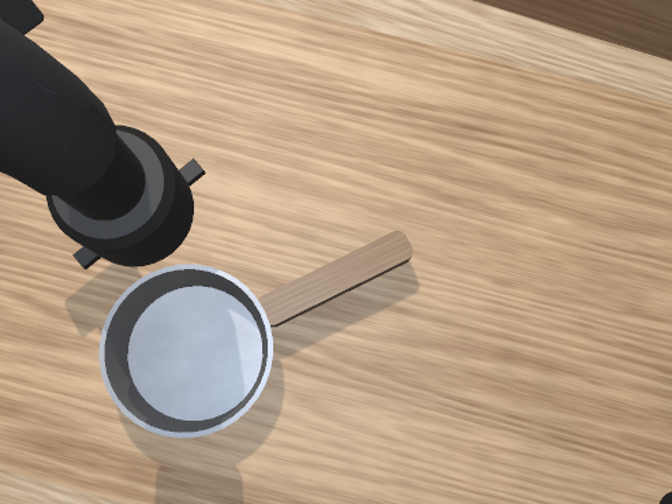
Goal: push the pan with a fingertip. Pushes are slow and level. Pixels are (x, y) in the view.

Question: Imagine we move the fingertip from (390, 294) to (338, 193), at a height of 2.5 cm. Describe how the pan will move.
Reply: It slides, and turns counterclockwise by about 25° (seen from above).

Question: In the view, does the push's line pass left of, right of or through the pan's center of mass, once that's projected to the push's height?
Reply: Right of it
